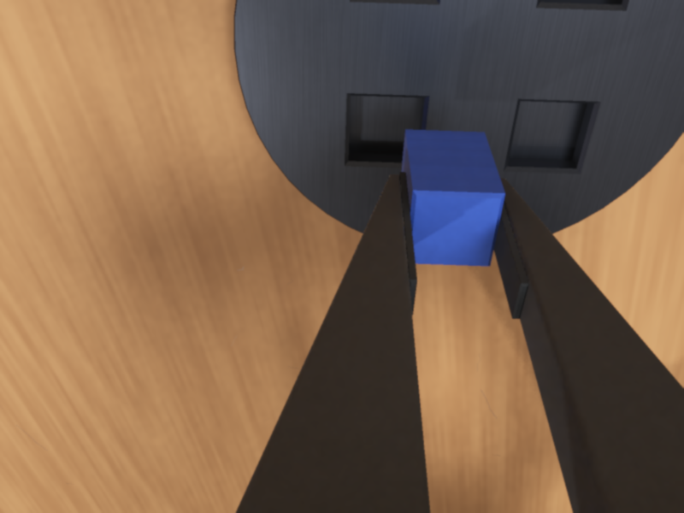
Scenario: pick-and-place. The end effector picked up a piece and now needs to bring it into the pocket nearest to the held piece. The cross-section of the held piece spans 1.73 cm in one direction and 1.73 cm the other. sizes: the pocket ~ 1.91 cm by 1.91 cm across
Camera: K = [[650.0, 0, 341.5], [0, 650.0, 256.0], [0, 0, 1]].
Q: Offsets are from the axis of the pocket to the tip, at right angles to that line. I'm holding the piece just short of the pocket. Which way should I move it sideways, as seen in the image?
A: Left.
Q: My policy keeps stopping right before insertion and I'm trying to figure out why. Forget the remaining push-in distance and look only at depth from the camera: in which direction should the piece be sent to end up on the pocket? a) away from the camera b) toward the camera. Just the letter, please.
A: a
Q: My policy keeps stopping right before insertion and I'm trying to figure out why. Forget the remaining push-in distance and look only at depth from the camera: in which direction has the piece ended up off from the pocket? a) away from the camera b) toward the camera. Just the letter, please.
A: b
